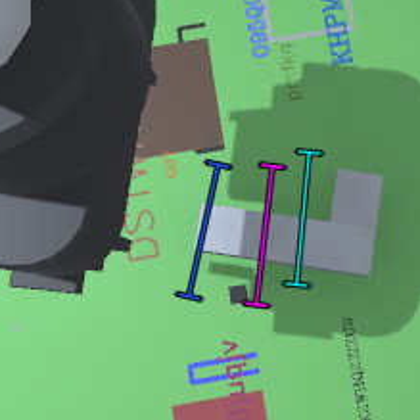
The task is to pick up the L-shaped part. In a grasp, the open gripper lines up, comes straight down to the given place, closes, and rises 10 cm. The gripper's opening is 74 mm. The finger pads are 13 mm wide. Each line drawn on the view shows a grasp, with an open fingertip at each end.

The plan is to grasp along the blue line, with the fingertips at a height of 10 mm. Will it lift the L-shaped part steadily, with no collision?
Yes
